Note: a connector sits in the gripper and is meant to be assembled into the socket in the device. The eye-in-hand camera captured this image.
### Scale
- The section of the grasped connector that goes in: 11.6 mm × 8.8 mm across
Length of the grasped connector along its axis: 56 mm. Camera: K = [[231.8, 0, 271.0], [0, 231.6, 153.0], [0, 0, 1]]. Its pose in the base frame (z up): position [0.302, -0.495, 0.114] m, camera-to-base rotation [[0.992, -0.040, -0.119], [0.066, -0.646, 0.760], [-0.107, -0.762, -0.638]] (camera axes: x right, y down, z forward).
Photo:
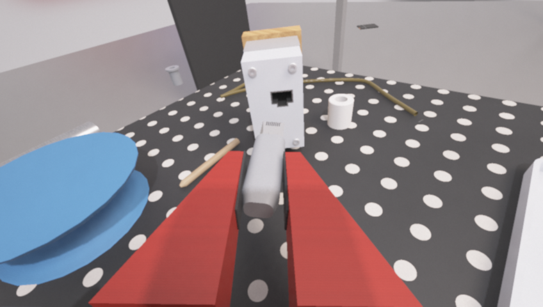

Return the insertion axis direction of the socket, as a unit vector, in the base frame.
[-0.06, 1.00, 0.00]

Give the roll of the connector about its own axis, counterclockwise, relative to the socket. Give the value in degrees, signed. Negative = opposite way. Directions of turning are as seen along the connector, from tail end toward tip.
-7.0

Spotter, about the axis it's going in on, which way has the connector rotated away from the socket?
Clockwise

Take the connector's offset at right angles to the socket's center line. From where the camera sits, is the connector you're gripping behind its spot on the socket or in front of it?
Behind

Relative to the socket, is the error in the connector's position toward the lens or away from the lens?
Away from the lens

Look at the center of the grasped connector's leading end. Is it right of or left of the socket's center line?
left

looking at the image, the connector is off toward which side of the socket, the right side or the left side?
the left side

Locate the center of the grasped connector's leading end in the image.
(273, 126)

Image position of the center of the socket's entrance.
(281, 97)

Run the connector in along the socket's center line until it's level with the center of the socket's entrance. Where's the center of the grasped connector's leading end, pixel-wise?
(273, 108)

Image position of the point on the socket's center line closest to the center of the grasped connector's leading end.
(283, 114)
